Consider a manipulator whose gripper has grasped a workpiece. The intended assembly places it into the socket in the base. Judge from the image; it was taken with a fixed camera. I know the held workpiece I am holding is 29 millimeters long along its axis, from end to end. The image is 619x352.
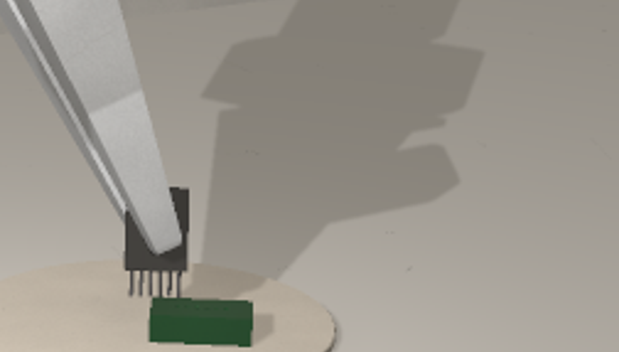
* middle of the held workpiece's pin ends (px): [155, 296]
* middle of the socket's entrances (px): [201, 307]
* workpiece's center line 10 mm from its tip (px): [156, 258]
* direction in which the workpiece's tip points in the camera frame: [-0.03, 0.99, -0.10]
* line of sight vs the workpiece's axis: 89°
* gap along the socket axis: 2 mm
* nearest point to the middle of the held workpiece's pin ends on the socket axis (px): [202, 299]
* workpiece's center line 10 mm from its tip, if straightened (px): [156, 260]
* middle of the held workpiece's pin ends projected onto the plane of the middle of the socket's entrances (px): [154, 305]

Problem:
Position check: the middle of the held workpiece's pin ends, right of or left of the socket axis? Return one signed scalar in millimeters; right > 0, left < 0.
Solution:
-12

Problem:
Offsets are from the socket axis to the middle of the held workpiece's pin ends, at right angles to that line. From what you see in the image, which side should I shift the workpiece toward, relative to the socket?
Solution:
The right

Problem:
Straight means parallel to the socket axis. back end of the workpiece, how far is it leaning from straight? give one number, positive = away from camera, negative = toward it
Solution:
+18°

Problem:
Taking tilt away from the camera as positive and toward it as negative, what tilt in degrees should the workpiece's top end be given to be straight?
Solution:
-18°

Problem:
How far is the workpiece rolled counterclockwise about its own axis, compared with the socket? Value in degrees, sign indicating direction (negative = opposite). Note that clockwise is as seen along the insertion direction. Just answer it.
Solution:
14

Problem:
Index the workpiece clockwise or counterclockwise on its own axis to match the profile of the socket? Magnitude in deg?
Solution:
clockwise, 14°
